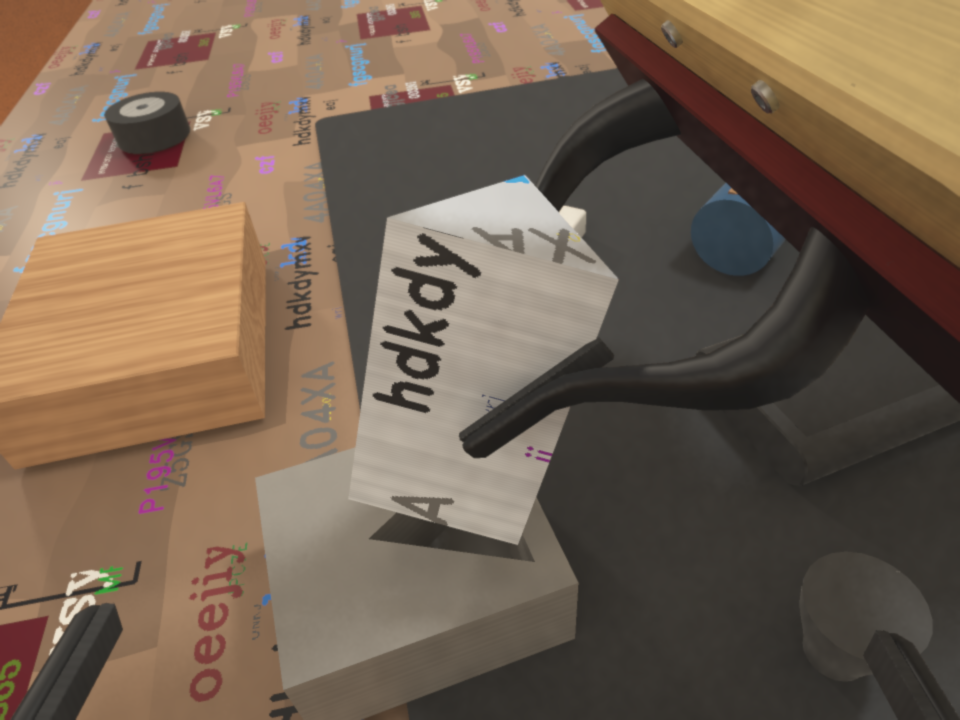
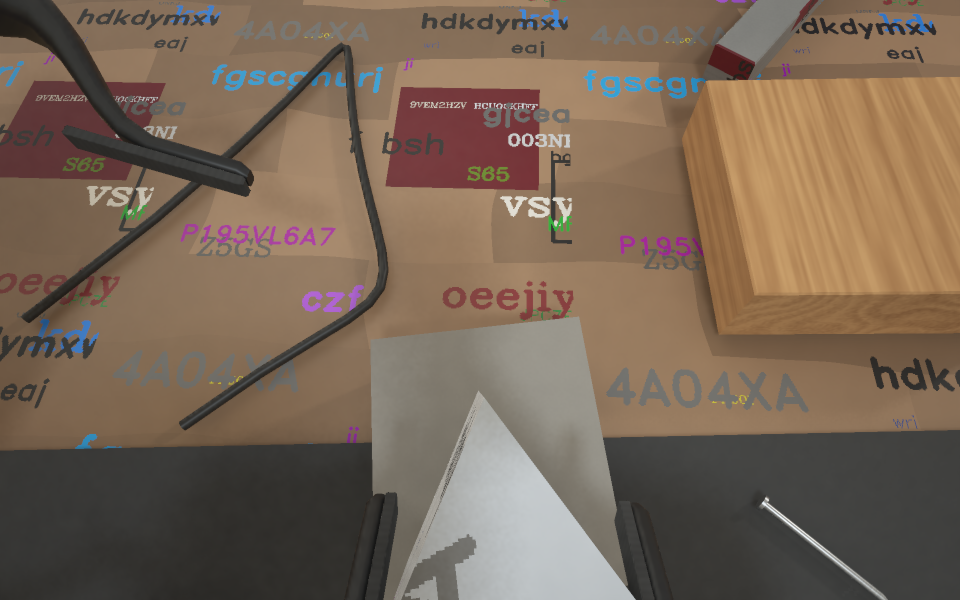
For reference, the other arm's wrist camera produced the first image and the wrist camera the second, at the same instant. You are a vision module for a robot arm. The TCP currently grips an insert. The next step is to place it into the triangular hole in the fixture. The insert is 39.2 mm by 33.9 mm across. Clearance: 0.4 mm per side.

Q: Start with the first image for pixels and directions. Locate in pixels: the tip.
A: (443, 485)

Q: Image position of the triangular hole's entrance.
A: (460, 508)

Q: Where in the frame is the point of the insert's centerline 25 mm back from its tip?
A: (463, 407)

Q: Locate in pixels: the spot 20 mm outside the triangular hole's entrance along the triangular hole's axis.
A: (452, 458)

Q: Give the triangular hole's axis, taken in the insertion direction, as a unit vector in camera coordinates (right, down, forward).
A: [0.07, 0.71, 0.70]

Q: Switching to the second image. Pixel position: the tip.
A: (490, 492)

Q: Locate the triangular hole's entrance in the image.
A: (493, 511)

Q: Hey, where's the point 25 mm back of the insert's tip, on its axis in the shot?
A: (495, 518)

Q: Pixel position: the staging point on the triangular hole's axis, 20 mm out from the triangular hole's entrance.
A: (491, 503)

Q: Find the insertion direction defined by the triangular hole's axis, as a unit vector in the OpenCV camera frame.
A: [0.02, 0.44, 0.90]

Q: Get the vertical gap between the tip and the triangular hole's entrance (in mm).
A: 11.2

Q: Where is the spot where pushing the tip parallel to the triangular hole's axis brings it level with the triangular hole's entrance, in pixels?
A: (491, 498)

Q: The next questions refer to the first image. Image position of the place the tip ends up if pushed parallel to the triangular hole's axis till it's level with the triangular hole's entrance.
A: (447, 512)

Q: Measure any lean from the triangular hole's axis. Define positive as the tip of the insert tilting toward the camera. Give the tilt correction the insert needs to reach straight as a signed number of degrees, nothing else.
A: -4

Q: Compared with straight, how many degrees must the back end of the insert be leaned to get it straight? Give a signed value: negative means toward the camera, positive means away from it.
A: -4°

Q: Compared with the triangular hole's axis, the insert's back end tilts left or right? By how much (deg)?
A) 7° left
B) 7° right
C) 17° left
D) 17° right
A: D

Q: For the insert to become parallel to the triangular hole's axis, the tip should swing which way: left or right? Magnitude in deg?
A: 17° right

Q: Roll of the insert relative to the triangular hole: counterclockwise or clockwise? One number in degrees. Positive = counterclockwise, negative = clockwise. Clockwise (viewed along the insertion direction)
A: 1

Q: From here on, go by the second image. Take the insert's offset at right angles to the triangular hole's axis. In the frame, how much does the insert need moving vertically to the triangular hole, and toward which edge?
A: 3.1 mm, toward the bottom edge

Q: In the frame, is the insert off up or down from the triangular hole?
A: up

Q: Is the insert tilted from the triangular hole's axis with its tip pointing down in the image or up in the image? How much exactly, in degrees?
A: 17° up
